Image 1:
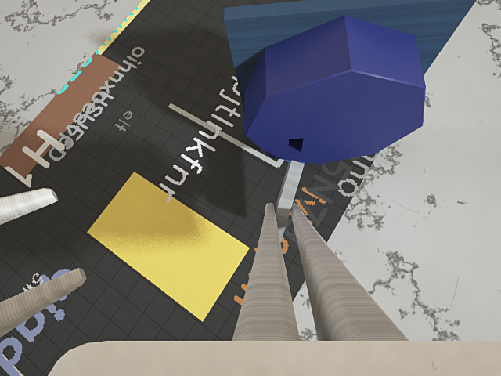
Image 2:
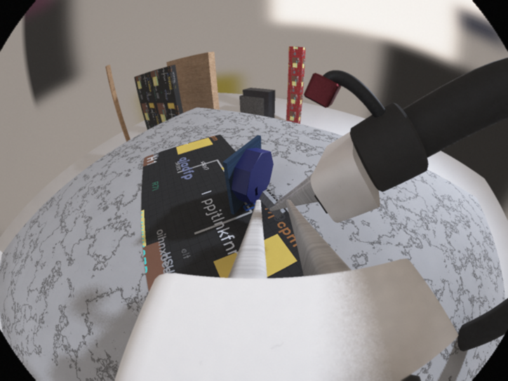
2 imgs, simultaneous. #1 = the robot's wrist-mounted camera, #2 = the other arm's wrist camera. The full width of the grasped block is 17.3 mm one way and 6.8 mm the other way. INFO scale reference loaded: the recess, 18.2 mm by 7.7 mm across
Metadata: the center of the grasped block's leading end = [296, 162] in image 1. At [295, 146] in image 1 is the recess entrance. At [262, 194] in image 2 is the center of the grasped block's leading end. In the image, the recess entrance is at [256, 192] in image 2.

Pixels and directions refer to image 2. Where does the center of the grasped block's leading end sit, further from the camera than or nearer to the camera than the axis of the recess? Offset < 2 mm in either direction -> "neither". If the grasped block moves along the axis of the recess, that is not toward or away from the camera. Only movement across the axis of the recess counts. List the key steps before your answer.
Image 2: tip at [262, 194], recess at [256, 192]
Image 1: tip at [296, 162], recess at [295, 146]
Let g be the gap along the axis, d the offset away from image 2's camera, and s the offset downward in image 2
s ≈ 0.0 mm
In image 2 it looks 9.3 mm out along the axis: 0.93 g + 0.37 d = 9.3
In image 1 it looks 0.0 mm across the axis (right is positive): 0.63 d - 0.77 s = 0.0
Solving: g = 10.0 mm, d = 0.0 mm
Answer: neither
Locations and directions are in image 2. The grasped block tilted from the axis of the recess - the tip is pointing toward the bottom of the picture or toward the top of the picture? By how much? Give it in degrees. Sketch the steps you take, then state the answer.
Tip at [262, 194]
30 mm back along its center line: [275, 208]
If it were straight, that would be at [280, 200]
The difference has a component of 9.0 px toward the bottom of the picture
At about 0.69 px/mm, that's 9.0 / 0.69 = 13.0 mm
Its tail end leans asin(13.0 / 30) = 26° that way, so its tip points toward the top of the picture
Answer: 26° up
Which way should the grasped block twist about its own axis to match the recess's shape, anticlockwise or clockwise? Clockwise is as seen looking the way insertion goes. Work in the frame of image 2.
anticlockwise
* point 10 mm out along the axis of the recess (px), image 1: [296, 162]
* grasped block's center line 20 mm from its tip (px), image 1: [285, 197]
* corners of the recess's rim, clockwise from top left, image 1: [288, 138], [303, 138], [301, 152], [288, 153]
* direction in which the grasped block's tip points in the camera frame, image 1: [0.28, -0.96, -0.04]
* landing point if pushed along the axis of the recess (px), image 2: [256, 192]
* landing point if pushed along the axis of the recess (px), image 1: [295, 146]
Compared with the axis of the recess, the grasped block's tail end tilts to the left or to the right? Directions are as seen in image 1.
left
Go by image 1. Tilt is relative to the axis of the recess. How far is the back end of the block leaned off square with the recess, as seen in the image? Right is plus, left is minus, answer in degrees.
-19°
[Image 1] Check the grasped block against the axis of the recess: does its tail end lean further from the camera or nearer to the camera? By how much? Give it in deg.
17° further
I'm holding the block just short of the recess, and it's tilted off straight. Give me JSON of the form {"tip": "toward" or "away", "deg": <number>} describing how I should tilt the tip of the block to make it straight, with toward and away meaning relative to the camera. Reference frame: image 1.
{"tip": "away", "deg": 17}
